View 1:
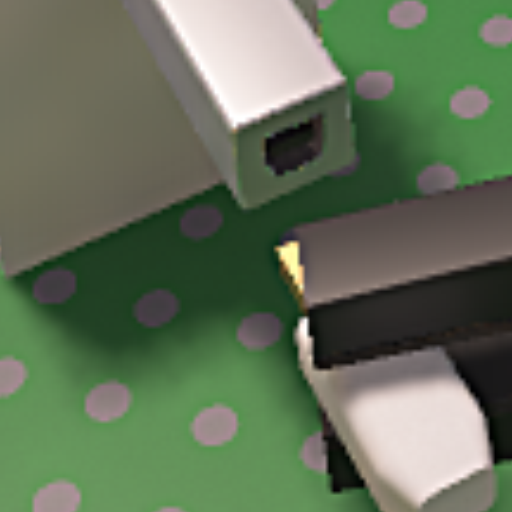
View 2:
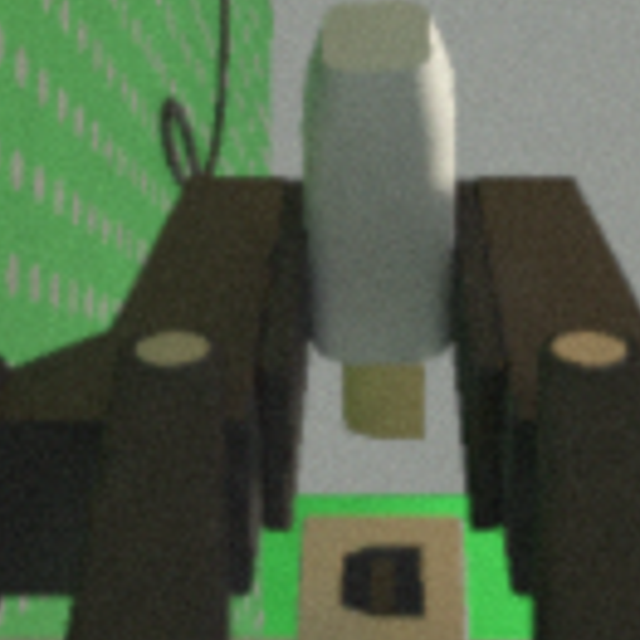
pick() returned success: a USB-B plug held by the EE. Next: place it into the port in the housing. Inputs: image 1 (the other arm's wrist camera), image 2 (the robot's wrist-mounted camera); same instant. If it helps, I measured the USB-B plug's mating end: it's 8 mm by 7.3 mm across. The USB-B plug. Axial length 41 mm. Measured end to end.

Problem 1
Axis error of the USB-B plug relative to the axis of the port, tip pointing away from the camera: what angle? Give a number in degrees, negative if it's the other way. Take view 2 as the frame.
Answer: 0
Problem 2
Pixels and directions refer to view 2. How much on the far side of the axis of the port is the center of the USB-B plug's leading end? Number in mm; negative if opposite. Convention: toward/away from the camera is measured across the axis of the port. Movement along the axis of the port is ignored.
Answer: 5.8
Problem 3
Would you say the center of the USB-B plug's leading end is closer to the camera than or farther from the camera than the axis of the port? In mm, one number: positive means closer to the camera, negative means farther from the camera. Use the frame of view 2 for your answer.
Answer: -5.8
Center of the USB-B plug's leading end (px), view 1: (308, 253)
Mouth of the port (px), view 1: (295, 147)
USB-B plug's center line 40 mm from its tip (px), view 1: (453, 498)
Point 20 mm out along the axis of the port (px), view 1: (359, 251)
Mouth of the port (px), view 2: (382, 580)
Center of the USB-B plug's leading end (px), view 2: (383, 409)
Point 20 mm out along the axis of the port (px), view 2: (382, 433)
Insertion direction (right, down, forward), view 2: [0.00, 0.81, 0.59]
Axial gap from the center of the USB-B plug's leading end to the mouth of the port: 17.1 mm
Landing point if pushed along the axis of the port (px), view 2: (383, 532)
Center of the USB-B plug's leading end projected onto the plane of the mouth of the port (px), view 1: (254, 164)
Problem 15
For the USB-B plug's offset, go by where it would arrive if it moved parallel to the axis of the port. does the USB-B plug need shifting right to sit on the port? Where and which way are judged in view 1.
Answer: yes
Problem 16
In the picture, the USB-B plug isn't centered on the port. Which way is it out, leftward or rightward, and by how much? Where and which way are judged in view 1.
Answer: Leftward, 5.6 mm
